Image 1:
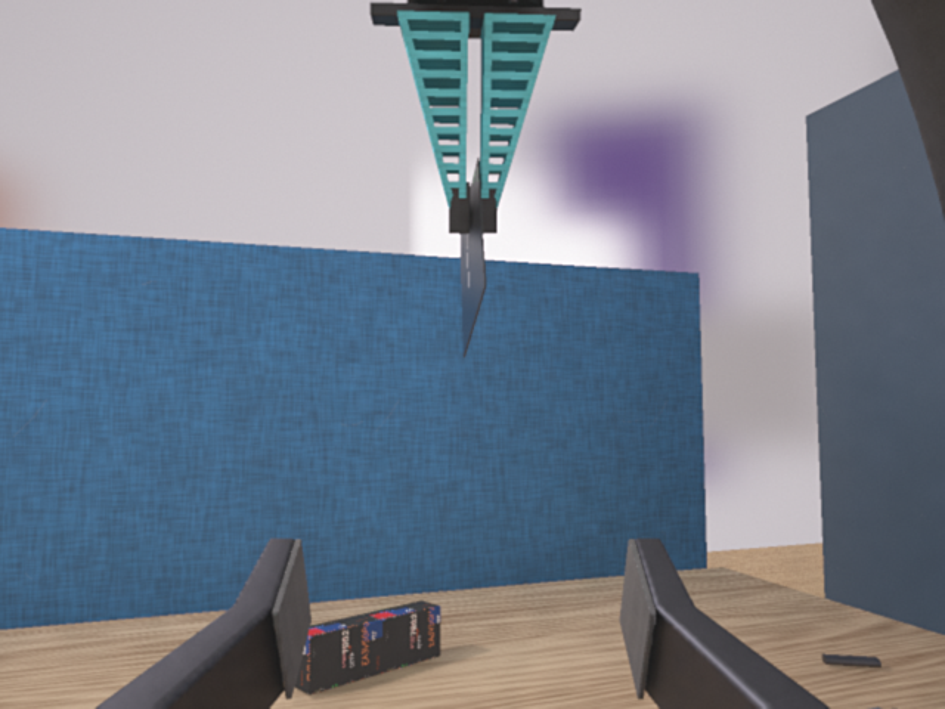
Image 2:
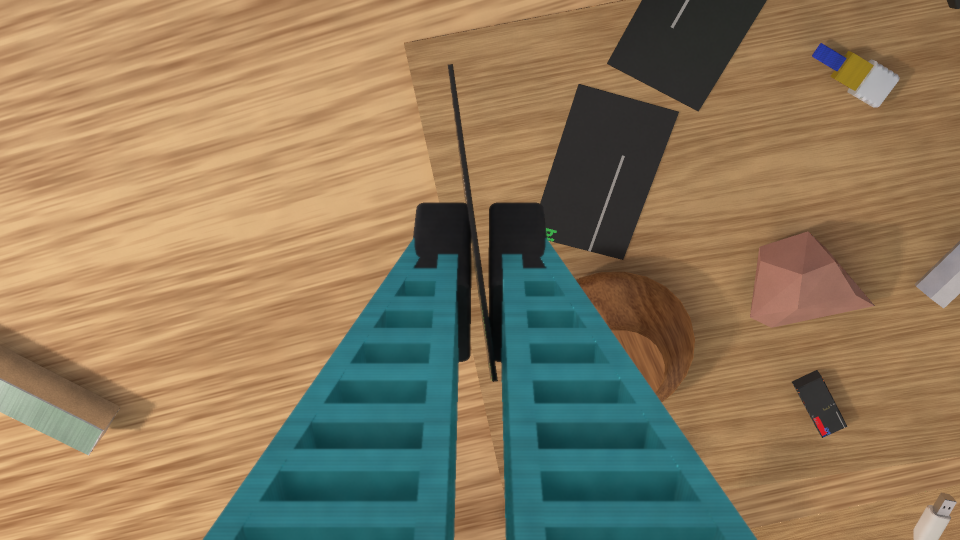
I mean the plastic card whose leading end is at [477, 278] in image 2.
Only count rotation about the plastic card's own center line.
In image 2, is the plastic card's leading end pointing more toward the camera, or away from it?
Away
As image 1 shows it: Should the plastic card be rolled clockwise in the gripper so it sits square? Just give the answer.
No
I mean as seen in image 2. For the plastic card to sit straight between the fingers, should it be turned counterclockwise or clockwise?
Clockwise
